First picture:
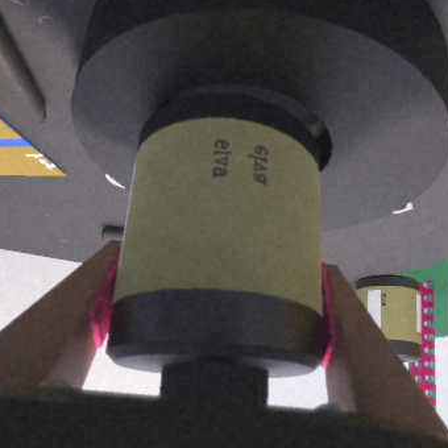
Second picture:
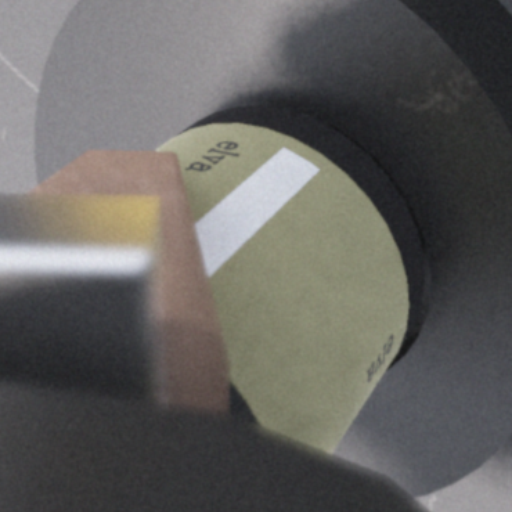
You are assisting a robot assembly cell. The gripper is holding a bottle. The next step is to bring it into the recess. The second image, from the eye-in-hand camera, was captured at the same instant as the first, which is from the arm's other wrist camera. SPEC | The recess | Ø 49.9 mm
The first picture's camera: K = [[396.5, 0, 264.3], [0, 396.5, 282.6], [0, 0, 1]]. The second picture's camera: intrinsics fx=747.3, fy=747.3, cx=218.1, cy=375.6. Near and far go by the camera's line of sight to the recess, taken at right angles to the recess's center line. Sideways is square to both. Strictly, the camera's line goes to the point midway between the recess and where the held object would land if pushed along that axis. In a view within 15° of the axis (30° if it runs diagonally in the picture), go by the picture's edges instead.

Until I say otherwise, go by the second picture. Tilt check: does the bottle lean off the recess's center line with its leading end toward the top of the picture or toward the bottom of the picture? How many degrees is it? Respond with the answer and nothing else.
5° up
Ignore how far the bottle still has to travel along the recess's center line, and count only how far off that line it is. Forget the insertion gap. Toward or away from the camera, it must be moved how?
Away from the camera
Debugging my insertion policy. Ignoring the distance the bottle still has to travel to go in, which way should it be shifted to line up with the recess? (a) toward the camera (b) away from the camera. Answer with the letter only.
b
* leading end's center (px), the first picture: [230, 155]
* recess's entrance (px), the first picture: [242, 149]
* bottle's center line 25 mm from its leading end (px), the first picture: [225, 236]
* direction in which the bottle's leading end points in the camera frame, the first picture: [0.03, -0.95, 0.32]
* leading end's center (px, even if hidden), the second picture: [283, 249]
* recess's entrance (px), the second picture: [290, 259]
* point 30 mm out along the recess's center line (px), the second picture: [180, 348]
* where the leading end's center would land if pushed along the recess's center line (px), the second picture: [291, 243]
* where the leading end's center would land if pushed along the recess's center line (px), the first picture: [231, 147]
